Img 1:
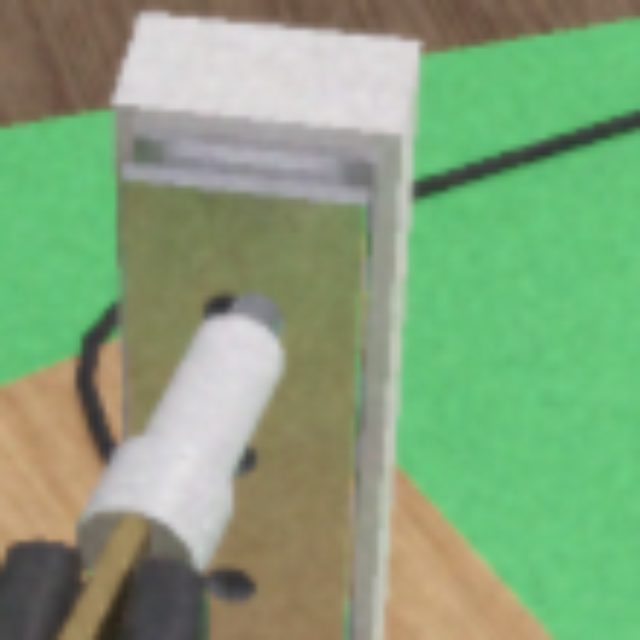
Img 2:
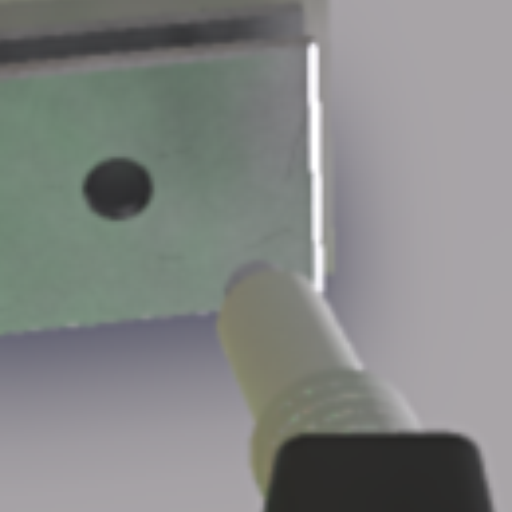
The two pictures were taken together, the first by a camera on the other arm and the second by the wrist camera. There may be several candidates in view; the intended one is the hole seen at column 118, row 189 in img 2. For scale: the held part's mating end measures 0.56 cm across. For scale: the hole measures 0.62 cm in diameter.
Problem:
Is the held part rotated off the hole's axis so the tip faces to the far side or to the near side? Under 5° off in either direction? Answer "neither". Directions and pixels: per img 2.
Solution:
far side
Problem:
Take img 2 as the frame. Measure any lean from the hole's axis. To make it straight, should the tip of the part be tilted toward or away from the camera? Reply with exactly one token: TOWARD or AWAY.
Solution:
TOWARD
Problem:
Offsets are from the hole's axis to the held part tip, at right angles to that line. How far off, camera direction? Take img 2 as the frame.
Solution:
5.4 mm too far from the camera.
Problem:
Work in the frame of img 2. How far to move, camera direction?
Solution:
5.4 mm toward the camera.
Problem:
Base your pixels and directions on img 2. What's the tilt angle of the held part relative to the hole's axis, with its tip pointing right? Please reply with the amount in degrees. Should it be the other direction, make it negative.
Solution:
-5.6
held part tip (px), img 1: [258, 315]
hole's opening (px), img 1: [231, 315]
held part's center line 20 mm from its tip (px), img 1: [196, 436]
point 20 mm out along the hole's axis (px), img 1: [199, 447]
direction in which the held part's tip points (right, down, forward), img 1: [0.31, -0.59, 0.75]
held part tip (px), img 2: [256, 289]
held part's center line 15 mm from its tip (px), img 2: [294, 367]
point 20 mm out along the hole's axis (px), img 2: [135, 316]
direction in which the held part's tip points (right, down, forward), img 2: [-0.21, -0.56, 0.80]
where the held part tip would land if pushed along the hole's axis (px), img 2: [241, 222]
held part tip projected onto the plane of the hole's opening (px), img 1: [274, 245]
